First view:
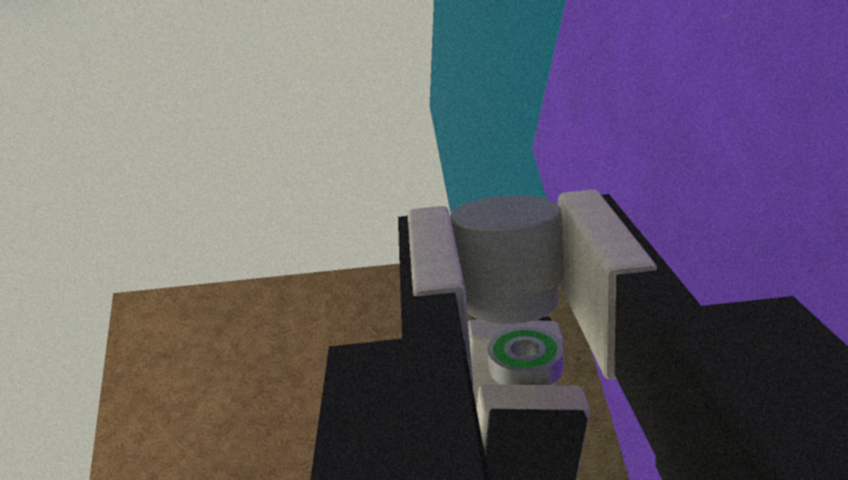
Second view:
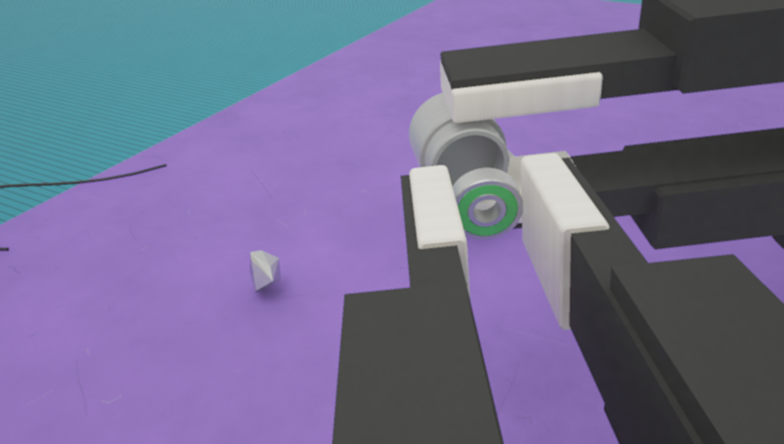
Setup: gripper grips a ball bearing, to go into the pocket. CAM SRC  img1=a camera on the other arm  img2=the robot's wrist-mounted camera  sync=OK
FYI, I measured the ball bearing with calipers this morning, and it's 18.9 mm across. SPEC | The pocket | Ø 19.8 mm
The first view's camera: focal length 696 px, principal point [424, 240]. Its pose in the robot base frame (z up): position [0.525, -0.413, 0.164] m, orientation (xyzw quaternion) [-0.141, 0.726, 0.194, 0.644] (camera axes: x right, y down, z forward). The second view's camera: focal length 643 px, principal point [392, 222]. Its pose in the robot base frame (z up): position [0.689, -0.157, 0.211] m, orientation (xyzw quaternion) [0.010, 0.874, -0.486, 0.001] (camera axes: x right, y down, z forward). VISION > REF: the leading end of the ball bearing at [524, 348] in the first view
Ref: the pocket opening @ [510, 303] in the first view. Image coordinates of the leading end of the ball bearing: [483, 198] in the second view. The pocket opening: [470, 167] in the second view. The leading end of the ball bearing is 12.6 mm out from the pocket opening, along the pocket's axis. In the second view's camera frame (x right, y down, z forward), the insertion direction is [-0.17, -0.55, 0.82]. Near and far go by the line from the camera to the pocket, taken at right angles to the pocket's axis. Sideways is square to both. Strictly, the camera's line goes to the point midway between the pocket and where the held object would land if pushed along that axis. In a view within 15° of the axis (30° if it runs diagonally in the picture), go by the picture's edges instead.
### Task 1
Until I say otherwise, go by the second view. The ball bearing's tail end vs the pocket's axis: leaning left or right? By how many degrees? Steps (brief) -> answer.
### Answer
Leading end at [483, 198]
10 mm back along its center line: [489, 219]
If it were straight, that would be at [494, 219]
The difference has a component of 4.8 px left
At about 3.96 px/mm, that's 4.8 / 3.96 = 1.2 mm
Its tail end leans asin(1.2 / 10) = 7° that way, so its leading end points right
=> 7° left

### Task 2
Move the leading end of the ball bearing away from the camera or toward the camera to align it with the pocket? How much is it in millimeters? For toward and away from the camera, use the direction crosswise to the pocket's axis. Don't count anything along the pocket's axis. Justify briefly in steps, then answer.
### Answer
The second view: leading end at [483, 198], pocket at [470, 167]
The first view: leading end at [524, 348], pocket at [510, 303]
Let g be the gap along the axis, d the offset away from the second view's camera, and s the offset to the right in the second view
s ≈ -0.9 mm
In the second view it looks 9.1 mm out along the axis: 0.55 g + 0.84 d = 9.1
In the first view it looks 11.3 mm out along the axis: 0.91 g + 0.12 d + 0.41 s = 11.3
Solving: g = 12.5 mm, d = 2.7 mm
=> 2.7 mm toward
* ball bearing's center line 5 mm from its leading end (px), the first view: [525, 364]
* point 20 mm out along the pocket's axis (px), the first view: [515, 374]
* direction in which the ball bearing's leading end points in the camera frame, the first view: [-0.09, -0.89, -0.45]
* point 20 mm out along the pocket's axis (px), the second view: [491, 204]
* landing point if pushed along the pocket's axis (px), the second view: [471, 175]
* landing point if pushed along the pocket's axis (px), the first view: [522, 302]
